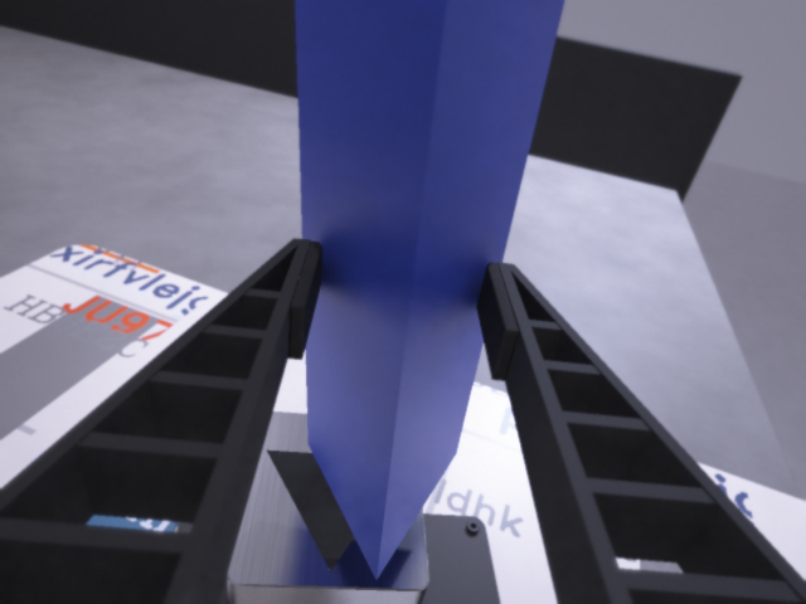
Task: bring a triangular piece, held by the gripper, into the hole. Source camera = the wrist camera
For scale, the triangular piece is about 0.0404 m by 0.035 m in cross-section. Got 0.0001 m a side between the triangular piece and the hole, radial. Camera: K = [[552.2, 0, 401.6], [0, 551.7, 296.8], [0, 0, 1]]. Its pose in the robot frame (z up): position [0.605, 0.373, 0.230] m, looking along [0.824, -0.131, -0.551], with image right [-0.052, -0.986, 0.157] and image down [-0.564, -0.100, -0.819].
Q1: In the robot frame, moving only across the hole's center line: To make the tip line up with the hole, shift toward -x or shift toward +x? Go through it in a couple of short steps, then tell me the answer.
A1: Move to the right ≈ -11.8 mm, along [-0.13, -0.99, 0.00]
Move further from the camera ≈ 6.0 mm, along [0.99, -0.13, 0.00]
x: -11.8 × -0.13 + 6.0 × 0.99 = 7.5 mm
=> +x
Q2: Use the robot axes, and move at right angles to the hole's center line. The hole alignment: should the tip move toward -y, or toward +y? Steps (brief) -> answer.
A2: Move to the right ≈ -11.8 mm, along [-0.13, -0.99, 0.00]
Move further from the camera ≈ 6.0 mm, along [0.99, -0.13, 0.00]
y: -11.8 × -0.99 + 6.0 × -0.13 = 10.9 mm
=> +y
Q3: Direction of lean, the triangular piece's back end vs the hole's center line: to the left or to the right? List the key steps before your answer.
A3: Tip at [380, 487]
50 mm back along its center line: [396, 342]
If it were straight, that would be at [414, 333]
The difference has a component of 16.2 px to the left
At about 4.96 px/mm, that's 16.2 / 4.96 = 3.3 mm
Its back end leans asin(3.3 / 50) = 4° that way, so its tip points to the right
=> Left
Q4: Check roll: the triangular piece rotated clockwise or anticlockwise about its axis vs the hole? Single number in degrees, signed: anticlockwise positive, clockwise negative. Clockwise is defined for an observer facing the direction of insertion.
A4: -3
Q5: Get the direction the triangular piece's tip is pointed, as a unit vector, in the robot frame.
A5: [0.06, -0.07, -1.00]
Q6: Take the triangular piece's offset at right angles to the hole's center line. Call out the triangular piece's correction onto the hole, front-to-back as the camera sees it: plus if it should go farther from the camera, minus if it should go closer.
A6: +6.0 mm
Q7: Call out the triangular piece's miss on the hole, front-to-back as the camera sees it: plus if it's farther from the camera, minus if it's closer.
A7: -6.0 mm
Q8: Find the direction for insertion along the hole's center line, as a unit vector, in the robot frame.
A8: [0.00, 0.00, -1.00]
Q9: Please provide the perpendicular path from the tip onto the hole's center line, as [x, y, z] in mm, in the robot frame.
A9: [7.5, 10.9, 0.0]
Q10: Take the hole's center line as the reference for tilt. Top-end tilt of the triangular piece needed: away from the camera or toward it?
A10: The top end needs tilting 4° away from the camera.
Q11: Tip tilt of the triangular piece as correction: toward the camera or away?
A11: As correction, the tip should be tilted 4° toward the camera.
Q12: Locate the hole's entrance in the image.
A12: [335, 488]
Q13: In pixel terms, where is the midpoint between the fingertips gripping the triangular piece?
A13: [402, 274]
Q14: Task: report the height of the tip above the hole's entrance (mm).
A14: 11.8 mm
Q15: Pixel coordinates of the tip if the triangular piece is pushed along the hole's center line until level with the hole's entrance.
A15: [374, 514]
